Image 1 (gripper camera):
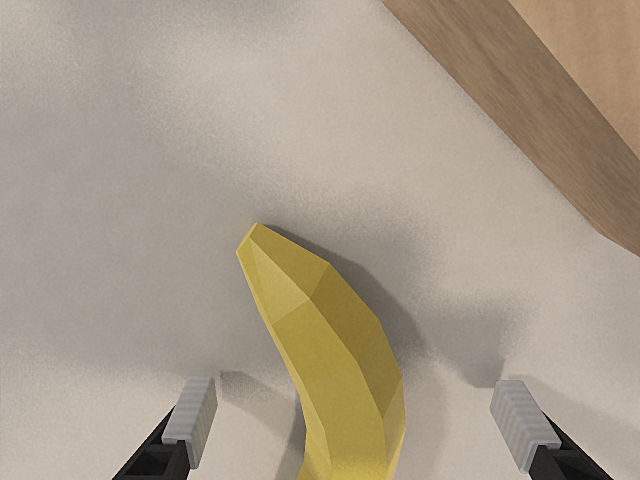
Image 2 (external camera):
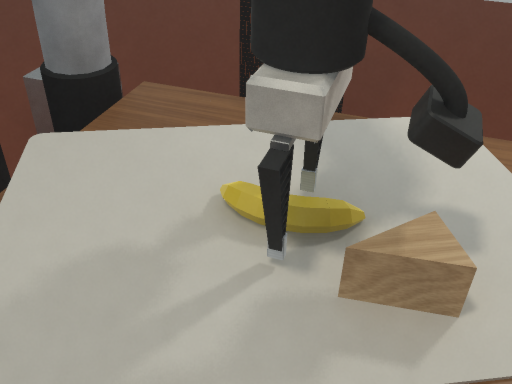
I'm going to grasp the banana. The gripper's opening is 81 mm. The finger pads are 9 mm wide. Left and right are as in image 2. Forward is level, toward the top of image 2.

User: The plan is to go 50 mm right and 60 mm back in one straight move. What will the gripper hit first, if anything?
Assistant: The banana
